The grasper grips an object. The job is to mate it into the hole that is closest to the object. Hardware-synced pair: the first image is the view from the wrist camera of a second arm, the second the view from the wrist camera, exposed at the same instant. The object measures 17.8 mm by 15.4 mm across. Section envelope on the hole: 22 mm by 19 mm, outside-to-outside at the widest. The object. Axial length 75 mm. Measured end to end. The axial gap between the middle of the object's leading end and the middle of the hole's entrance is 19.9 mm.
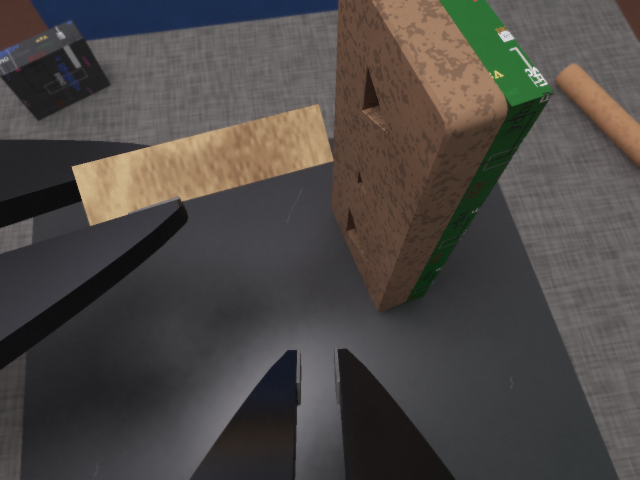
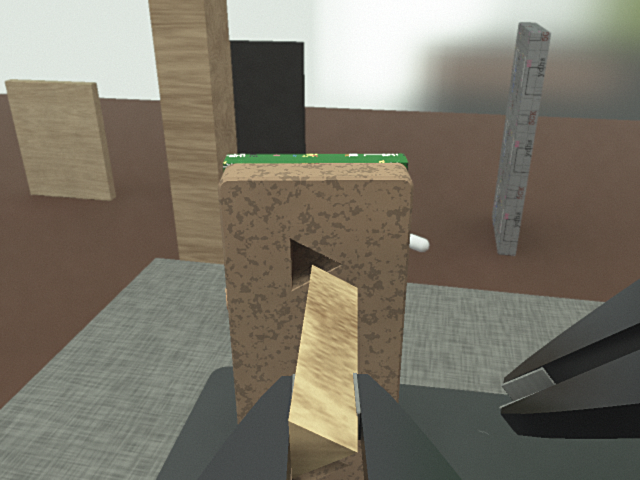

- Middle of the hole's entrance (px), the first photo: [371, 103]
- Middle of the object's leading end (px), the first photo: [323, 135]
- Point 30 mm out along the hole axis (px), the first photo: [286, 130]
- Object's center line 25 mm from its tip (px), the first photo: [247, 154]
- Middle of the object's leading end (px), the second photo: [327, 287]
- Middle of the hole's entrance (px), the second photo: [308, 265]
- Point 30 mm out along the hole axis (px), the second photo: [307, 307]
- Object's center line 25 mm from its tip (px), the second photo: [323, 328]
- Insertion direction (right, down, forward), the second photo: [-0.01, -0.43, 0.90]
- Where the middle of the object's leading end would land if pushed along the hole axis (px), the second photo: [326, 261]
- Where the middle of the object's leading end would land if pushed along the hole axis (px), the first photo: [381, 116]

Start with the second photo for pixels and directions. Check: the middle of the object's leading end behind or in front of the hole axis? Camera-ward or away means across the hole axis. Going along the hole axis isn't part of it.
In front

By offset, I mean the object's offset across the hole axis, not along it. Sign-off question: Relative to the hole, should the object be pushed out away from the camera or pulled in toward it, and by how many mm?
Out away from the camera, 1.7 mm

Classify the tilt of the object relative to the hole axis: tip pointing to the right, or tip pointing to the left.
Right

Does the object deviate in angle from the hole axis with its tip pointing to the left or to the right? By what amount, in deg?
4° right
